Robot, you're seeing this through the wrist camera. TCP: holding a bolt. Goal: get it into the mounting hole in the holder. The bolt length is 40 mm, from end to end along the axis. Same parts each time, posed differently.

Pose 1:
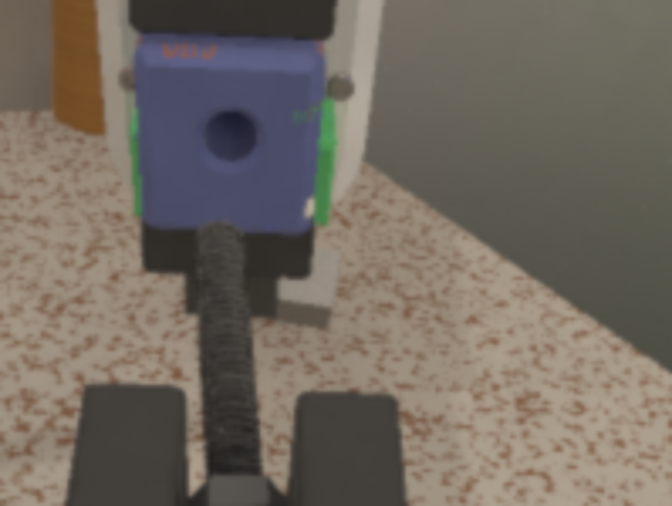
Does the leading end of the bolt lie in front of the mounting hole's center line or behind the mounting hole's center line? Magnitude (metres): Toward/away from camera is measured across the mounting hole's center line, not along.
behind, 0.003 m
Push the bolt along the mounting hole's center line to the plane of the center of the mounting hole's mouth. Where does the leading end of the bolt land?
(224, 160)
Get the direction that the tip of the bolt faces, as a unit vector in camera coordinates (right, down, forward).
[-0.06, -0.85, 0.53]

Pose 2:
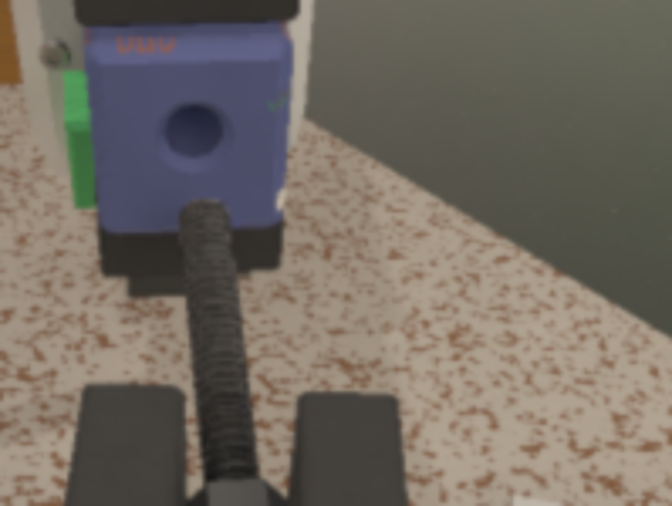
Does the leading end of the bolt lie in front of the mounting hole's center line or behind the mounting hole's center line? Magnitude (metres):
behind, 0.004 m
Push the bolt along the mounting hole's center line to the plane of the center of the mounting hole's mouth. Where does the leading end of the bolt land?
(196, 166)
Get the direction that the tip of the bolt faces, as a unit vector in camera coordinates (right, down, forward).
[-0.10, -0.90, 0.43]

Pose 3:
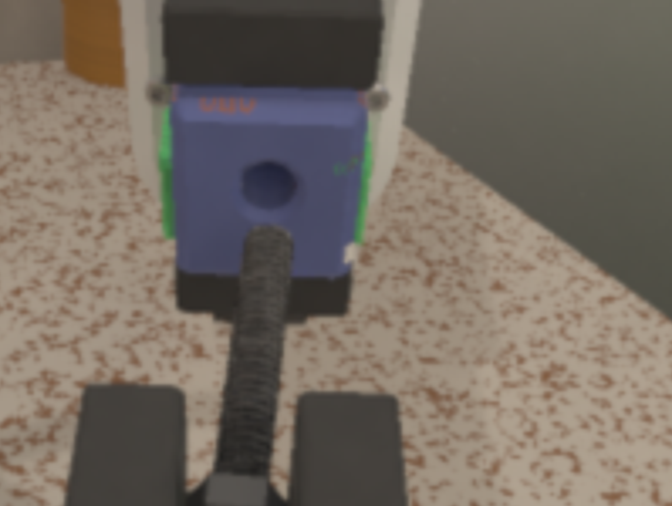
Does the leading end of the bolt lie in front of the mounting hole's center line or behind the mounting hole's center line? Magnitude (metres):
0.000 m
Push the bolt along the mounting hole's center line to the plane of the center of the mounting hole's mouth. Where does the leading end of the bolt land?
(269, 194)
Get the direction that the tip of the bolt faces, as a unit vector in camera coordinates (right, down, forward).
[0.09, -0.84, 0.54]

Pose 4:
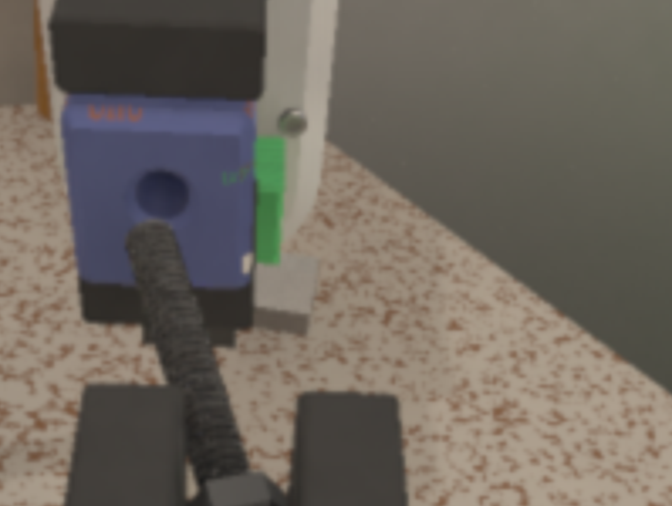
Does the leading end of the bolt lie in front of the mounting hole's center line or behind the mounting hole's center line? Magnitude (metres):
in front, 0.002 m
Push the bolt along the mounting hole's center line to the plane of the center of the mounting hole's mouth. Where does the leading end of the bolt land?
(157, 183)
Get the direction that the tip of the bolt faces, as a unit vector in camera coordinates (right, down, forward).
[-0.27, -0.83, 0.48]

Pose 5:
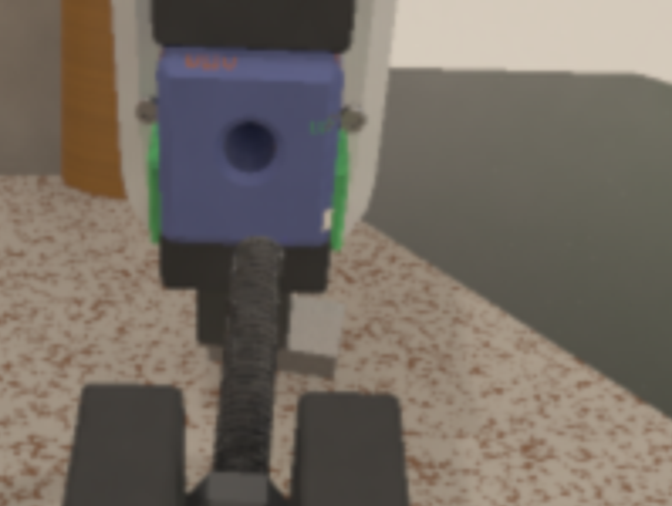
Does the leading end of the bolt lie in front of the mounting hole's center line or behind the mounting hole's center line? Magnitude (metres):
behind, 0.004 m
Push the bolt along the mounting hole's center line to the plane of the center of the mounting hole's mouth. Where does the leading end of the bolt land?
(260, 181)
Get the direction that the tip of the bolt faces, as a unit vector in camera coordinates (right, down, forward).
[0.06, -0.81, 0.58]

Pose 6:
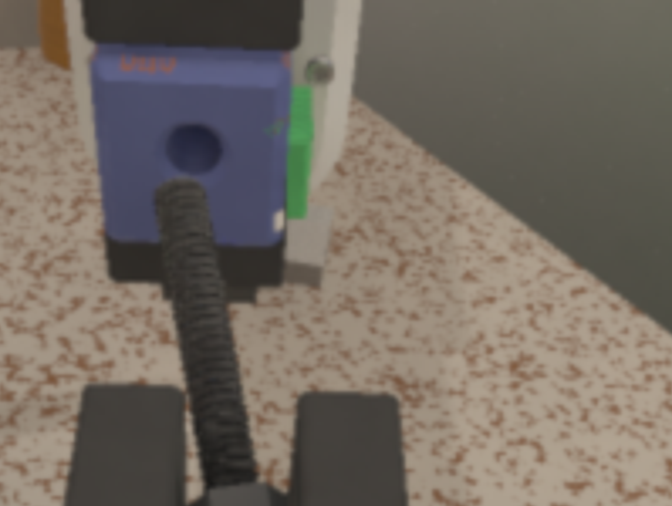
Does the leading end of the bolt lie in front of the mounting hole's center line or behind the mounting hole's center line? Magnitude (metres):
in front, 0.004 m
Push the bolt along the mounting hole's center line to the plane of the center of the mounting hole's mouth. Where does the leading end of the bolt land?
(185, 128)
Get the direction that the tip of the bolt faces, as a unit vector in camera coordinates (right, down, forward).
[-0.17, -0.93, 0.32]

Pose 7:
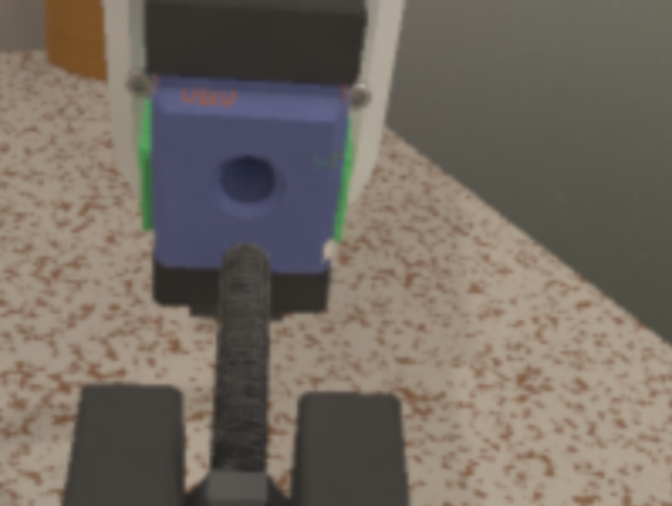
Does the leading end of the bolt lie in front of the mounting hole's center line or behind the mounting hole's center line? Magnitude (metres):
behind, 0.004 m
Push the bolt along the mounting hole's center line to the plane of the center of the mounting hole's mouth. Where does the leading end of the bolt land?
(247, 214)
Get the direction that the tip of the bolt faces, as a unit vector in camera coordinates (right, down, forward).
[0.02, -0.79, 0.61]

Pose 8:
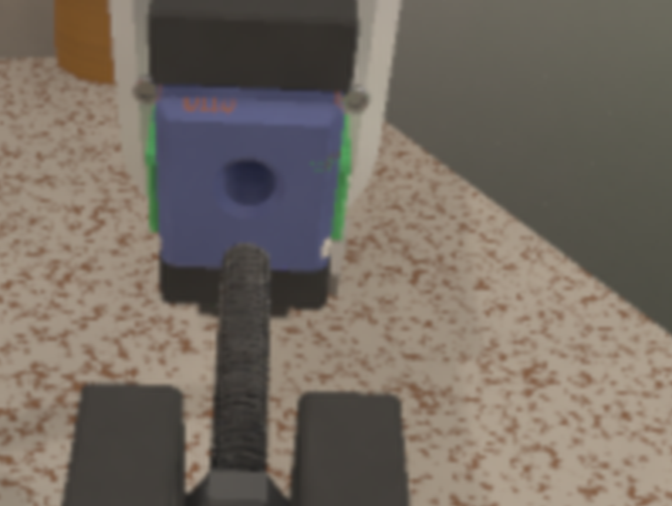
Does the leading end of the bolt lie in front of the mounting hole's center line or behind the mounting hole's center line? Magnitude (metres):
0.000 m
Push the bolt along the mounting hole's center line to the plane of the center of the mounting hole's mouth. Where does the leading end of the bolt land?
(248, 189)
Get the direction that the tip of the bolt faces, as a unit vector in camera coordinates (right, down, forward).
[0.02, -0.79, 0.61]
